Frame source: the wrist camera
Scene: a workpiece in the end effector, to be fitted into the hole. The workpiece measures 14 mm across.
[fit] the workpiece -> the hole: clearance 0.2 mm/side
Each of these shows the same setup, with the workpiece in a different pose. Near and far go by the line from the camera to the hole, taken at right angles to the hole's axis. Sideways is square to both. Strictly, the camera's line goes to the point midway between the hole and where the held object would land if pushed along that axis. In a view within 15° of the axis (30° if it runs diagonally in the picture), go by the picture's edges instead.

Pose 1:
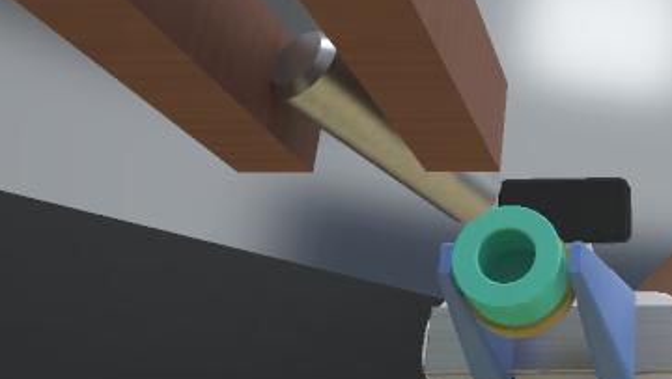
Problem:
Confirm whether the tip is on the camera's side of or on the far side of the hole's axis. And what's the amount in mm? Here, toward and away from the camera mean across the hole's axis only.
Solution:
far side, 1.8 mm
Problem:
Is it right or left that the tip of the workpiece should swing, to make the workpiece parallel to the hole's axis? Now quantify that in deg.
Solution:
left, 17 deg

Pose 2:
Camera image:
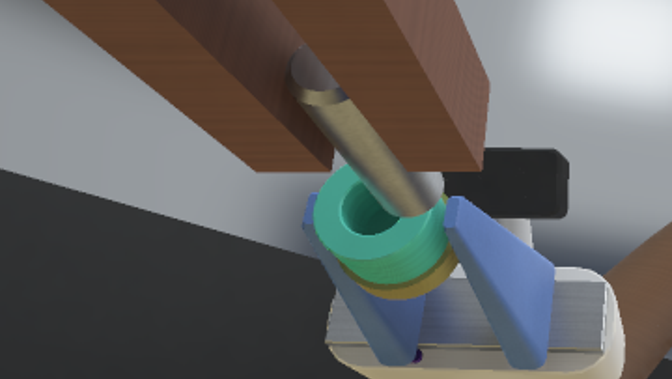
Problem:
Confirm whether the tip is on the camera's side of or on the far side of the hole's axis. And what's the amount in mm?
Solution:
camera's side, 8.5 mm
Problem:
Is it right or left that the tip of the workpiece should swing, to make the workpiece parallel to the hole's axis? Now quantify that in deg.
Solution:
right, 1 deg

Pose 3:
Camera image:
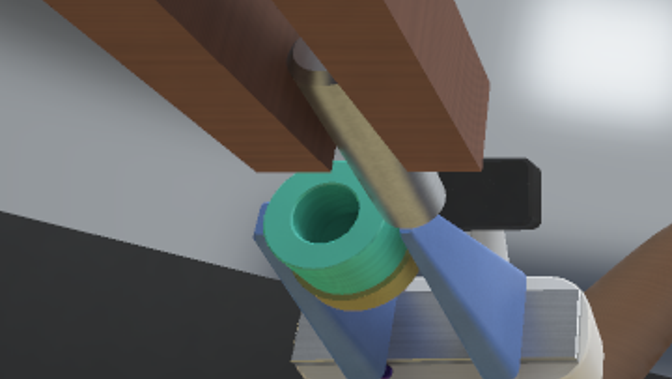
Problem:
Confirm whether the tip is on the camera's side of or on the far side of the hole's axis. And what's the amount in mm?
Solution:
camera's side, 15.4 mm
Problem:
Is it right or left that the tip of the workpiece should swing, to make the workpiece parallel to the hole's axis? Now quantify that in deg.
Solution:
right, 4 deg

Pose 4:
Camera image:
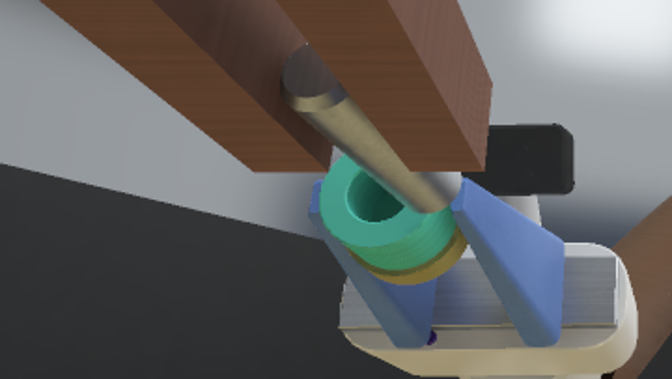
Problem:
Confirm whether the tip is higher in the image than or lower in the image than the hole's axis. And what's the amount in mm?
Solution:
lower, 1.3 mm
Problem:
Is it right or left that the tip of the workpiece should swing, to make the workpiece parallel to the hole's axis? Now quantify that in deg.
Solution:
left, 5 deg

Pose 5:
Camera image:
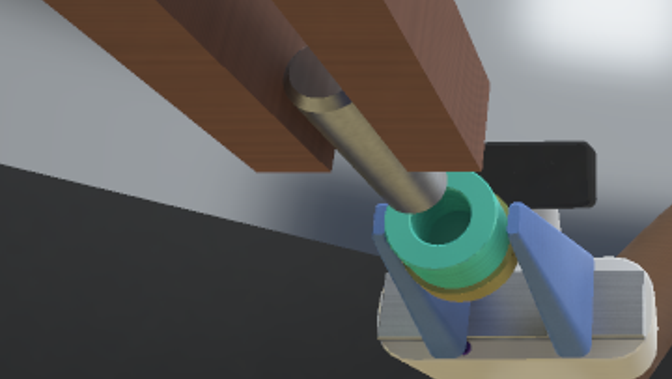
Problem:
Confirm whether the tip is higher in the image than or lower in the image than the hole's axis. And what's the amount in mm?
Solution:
0.0 mm
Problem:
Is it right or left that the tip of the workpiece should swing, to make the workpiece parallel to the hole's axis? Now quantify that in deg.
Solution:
0 deg

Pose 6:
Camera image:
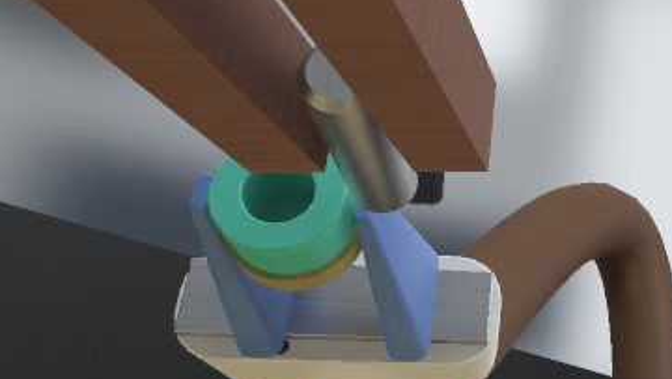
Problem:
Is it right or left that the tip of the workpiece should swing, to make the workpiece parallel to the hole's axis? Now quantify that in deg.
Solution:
left, 2 deg

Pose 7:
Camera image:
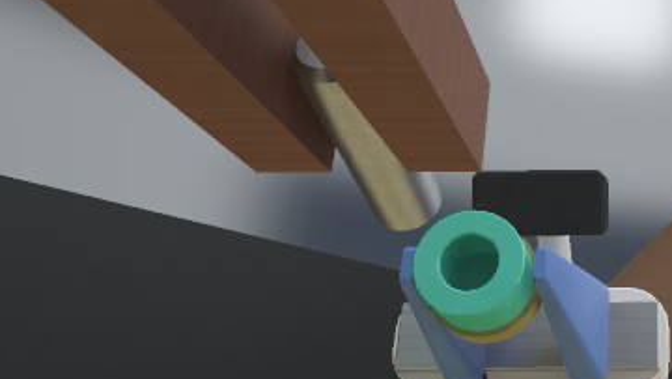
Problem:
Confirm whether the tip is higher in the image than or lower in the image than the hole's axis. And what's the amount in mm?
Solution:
higher, 4.4 mm
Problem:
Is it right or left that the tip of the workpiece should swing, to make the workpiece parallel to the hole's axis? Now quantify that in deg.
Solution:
0 deg

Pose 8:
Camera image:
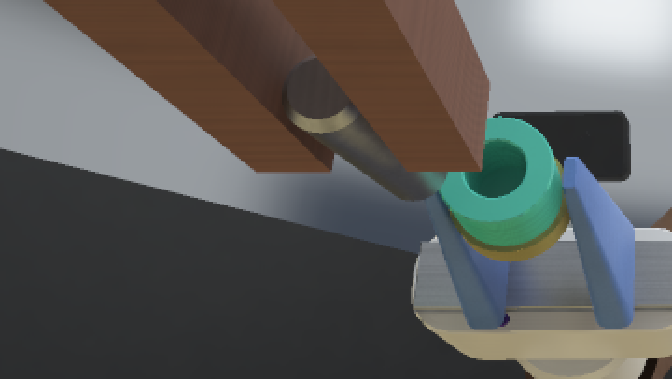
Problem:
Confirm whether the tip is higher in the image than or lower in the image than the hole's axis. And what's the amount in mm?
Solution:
lower, 4.1 mm
